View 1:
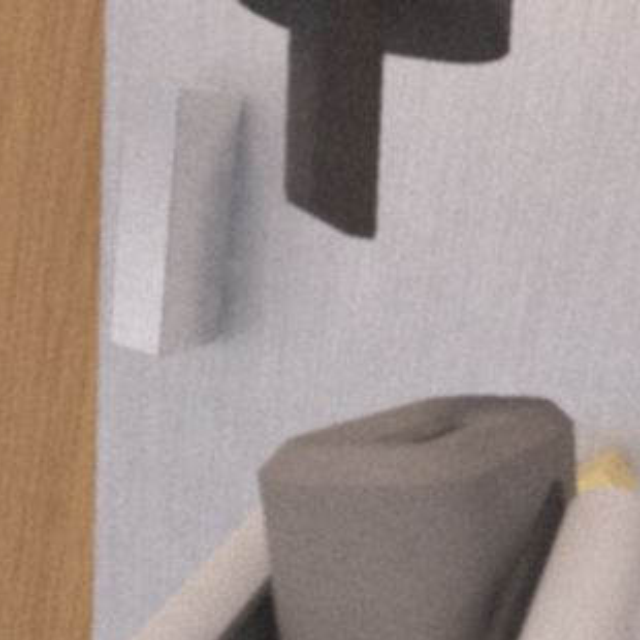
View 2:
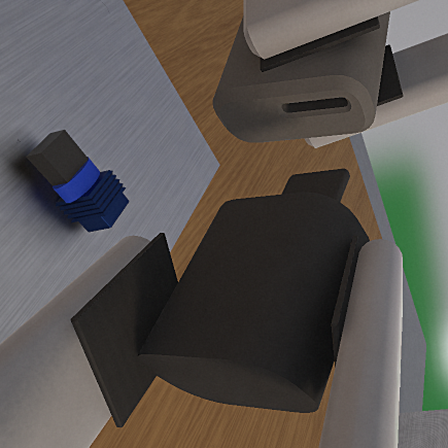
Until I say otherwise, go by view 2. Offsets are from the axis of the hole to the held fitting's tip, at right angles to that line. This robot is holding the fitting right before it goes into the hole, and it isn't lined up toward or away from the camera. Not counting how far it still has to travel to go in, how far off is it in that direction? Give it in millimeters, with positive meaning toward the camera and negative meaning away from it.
-5 mm

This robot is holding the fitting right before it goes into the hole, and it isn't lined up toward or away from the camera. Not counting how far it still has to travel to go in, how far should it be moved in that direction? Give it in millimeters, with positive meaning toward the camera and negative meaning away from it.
+5 mm

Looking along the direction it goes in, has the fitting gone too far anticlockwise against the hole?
Yes

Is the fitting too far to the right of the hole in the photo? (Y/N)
Y

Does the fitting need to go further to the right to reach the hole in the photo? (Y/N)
N

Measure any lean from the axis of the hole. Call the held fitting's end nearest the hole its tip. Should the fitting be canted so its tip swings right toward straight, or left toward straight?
Left

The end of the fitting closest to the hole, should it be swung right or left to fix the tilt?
It should be swung left.

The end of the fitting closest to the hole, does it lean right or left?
It leans right.

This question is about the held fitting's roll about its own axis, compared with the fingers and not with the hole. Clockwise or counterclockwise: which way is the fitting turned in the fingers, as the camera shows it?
counterclockwise

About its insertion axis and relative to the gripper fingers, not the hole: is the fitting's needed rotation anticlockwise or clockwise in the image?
clockwise
